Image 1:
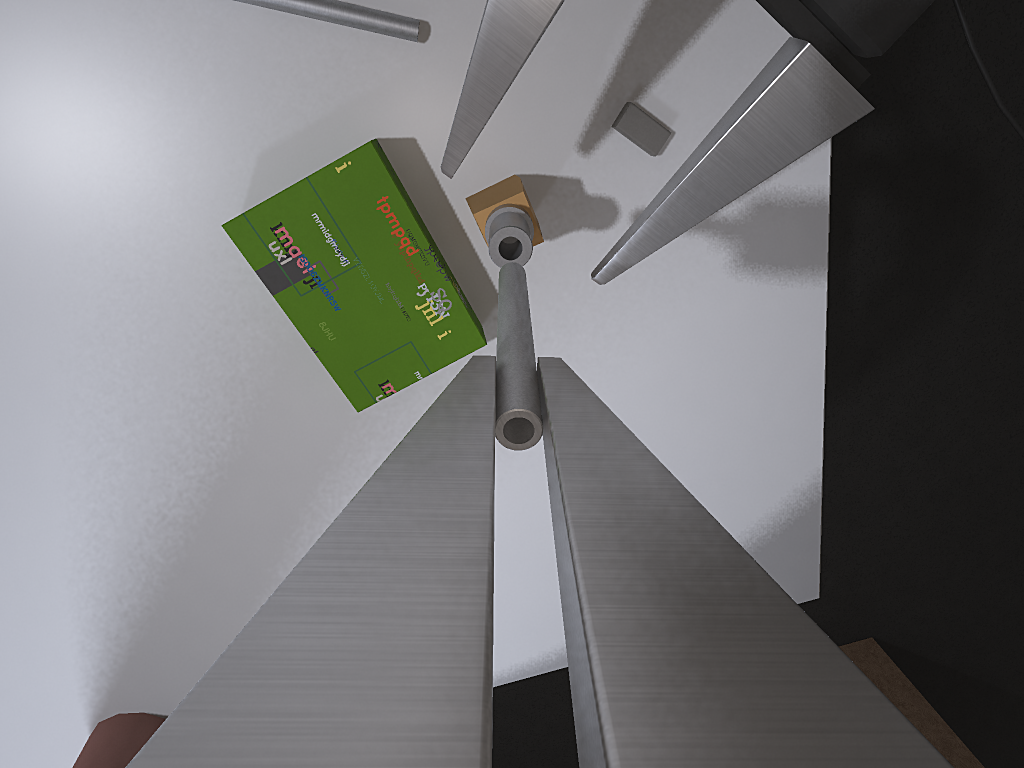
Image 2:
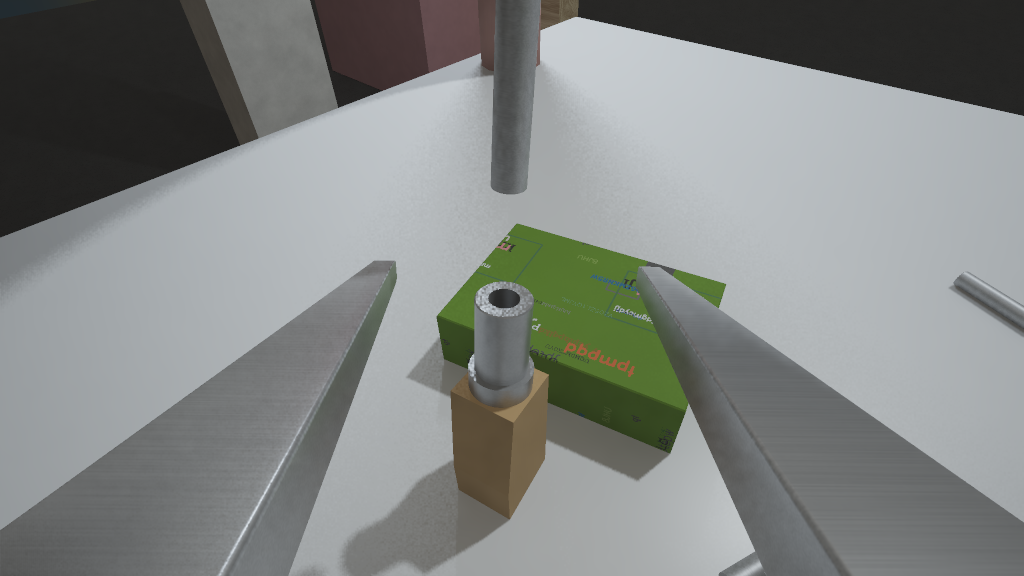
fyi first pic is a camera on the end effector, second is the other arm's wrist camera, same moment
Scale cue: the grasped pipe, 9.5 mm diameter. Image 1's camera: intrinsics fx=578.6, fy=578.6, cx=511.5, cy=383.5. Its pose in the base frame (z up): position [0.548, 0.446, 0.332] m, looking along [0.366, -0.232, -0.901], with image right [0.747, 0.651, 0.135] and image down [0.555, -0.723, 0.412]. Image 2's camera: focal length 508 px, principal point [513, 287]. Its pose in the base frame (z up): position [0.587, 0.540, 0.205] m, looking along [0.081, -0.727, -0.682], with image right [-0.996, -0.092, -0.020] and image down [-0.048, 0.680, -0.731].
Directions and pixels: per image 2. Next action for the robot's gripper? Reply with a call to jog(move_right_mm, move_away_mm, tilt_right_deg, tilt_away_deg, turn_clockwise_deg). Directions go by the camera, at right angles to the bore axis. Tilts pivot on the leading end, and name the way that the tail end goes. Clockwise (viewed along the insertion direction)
jog(0.0, -0.1, 0, 0, 0)
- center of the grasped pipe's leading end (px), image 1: [512, 275]
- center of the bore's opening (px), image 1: [510, 248]
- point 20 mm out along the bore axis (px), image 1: [511, 262]
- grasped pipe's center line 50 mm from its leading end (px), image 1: [514, 329]
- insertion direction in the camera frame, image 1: [-0.02, -0.46, 0.89]
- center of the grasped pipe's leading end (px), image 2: [508, 186]
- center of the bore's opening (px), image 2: [504, 298]
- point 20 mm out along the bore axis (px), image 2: [506, 241]
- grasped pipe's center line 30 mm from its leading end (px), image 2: [515, 63]
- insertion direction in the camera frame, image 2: [-0.04, 0.80, 0.60]
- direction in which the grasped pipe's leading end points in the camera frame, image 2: [-0.05, 0.80, 0.59]
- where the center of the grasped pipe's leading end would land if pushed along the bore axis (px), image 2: [504, 298]
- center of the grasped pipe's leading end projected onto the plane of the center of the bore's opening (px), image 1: [510, 248]
